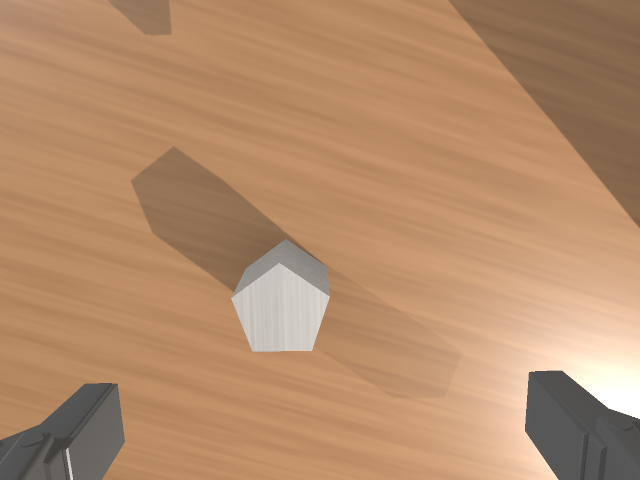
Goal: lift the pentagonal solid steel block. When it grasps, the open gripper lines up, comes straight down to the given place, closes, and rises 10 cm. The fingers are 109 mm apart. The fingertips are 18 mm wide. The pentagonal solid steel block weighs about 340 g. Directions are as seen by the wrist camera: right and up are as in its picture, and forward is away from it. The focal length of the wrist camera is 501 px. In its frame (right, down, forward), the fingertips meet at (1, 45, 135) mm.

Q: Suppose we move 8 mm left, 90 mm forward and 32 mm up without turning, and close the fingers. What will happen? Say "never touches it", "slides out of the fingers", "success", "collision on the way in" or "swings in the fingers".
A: success

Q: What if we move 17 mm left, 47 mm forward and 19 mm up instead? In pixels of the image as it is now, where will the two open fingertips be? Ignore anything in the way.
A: (124, 315) and (425, 307)
